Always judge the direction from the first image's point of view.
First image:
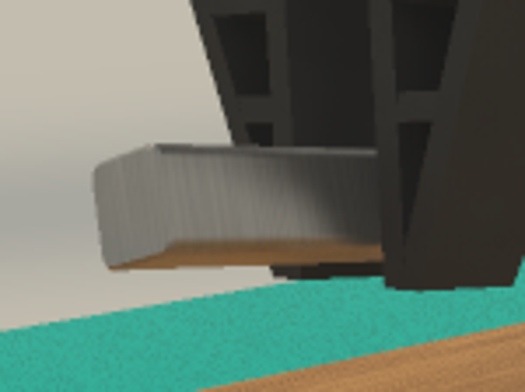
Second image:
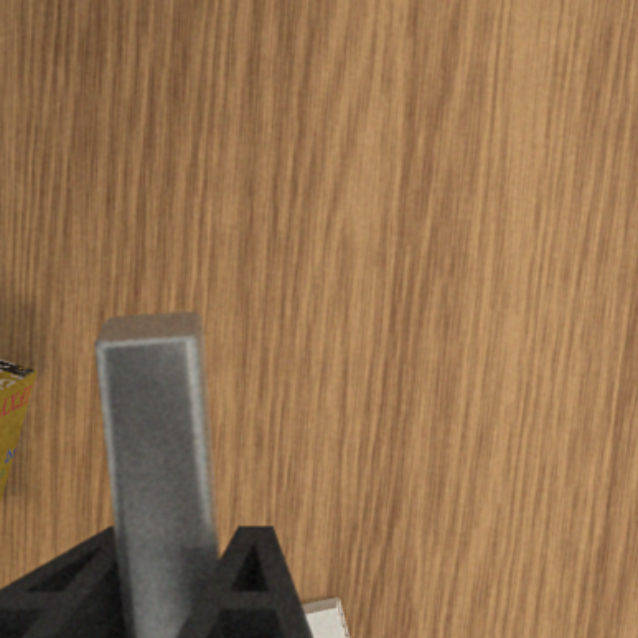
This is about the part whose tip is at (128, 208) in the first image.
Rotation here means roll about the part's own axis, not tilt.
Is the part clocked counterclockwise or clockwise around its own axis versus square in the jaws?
counterclockwise
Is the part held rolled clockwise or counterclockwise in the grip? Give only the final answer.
counterclockwise
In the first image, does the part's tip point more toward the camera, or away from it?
toward
